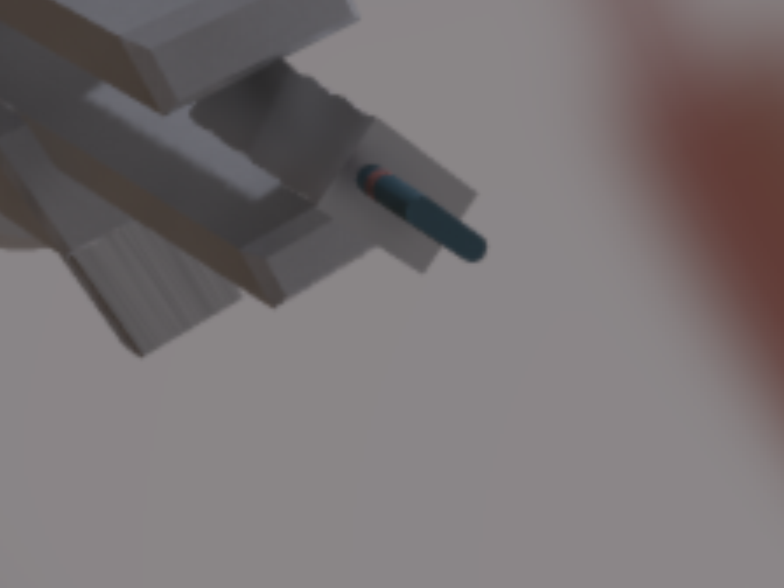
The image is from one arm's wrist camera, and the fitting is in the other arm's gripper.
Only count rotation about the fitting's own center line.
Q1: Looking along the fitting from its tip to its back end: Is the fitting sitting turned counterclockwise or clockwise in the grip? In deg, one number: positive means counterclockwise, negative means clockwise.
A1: 30
